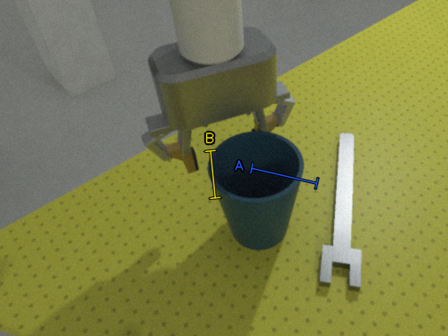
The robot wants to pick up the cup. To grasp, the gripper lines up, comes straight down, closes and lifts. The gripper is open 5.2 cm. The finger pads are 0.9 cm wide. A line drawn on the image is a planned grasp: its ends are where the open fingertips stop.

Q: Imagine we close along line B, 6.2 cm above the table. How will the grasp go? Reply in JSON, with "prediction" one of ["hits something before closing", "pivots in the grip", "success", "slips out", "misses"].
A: {"prediction": "hits something before closing"}
